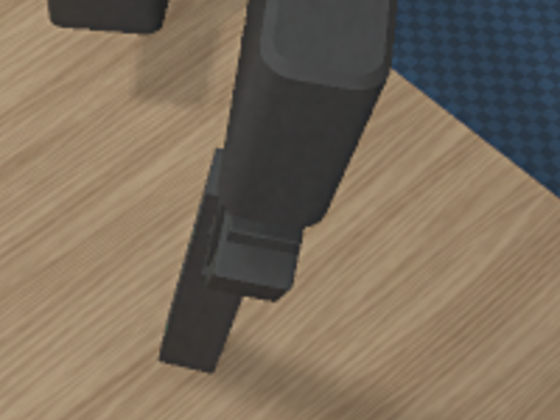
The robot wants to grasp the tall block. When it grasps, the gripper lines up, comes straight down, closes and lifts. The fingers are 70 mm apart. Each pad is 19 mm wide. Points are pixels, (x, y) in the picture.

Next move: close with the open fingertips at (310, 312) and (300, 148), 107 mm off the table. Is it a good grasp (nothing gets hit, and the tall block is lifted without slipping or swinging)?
No
